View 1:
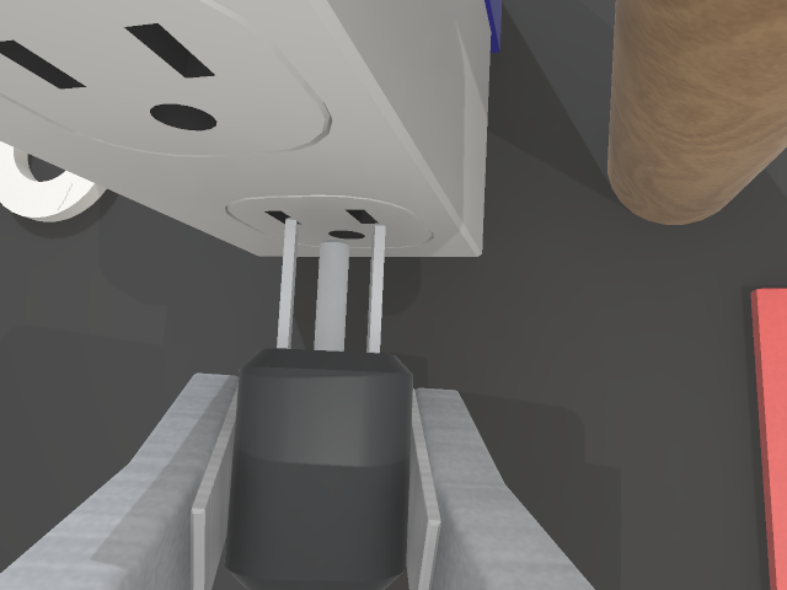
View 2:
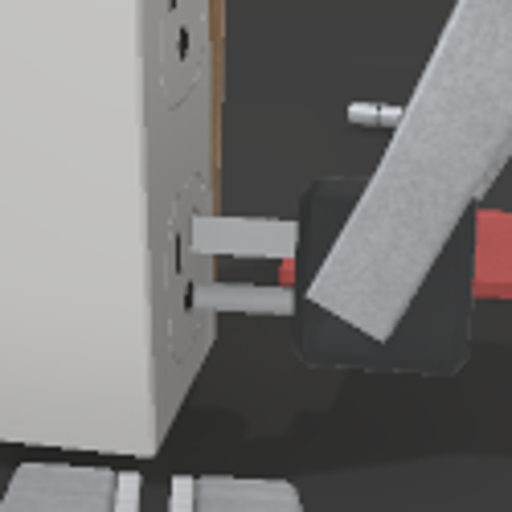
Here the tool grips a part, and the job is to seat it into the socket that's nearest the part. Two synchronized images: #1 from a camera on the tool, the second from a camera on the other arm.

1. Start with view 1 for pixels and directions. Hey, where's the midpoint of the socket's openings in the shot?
(334, 226)

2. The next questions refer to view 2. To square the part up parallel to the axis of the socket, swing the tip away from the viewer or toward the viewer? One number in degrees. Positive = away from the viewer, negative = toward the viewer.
1

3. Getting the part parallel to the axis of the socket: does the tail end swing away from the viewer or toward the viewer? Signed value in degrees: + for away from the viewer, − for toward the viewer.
-1

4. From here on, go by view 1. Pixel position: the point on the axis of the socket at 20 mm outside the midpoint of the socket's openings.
(324, 353)

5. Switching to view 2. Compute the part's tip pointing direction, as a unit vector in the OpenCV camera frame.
[-0.99, -0.07, 0.14]

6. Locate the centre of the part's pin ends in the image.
(196, 262)

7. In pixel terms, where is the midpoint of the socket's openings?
(188, 267)

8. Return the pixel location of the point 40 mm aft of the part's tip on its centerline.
(422, 276)

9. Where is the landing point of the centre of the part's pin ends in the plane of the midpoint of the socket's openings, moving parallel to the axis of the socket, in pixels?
(188, 261)

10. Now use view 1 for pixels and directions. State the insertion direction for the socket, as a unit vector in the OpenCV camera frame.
[0.06, -0.99, 0.14]

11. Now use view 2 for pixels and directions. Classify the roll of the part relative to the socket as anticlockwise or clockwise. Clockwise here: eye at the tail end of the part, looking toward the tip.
clockwise

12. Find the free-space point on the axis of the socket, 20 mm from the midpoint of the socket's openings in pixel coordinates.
(299, 275)

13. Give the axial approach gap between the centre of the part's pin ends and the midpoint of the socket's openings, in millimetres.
1.5 mm

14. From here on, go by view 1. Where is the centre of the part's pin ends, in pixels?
(335, 233)

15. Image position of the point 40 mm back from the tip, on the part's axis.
(320, 500)

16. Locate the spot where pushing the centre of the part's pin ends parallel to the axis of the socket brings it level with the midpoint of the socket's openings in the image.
(336, 224)

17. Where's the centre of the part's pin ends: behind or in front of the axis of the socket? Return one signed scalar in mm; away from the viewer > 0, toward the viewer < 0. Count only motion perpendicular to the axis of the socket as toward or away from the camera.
-1.0

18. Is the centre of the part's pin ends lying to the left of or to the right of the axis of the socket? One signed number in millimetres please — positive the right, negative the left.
0.3
